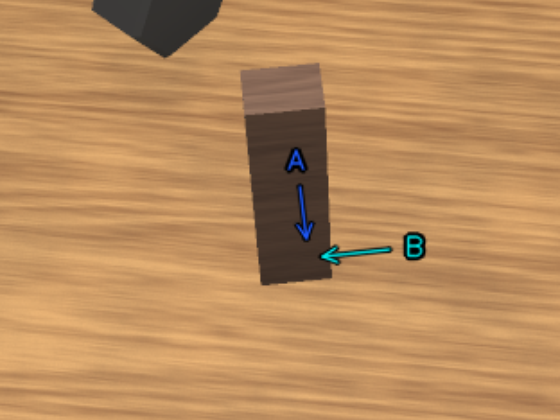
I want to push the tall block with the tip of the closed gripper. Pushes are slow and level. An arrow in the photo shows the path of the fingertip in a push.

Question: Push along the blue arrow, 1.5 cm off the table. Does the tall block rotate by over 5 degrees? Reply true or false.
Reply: true
